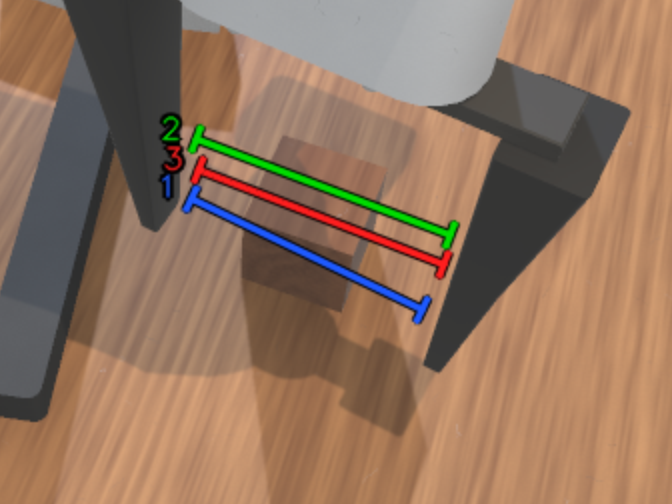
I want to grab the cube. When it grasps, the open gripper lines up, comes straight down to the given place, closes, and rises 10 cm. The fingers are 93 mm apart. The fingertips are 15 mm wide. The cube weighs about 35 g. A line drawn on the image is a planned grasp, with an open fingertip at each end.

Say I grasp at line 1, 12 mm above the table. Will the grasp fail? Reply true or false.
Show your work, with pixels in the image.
Open fingertips: (191, 198) and (422, 309)
Way in: clear.
The fingers overlap it by 27 mm from their tips.
Width at the pads: 41 mm
Once gripped, the pads press on it about 5° from head-on.
Weight: about 35 g
Center of mass: (312, 224), 8 mm horizontally from the middle of where it's gripped
The pads can hold that.
Answer: false
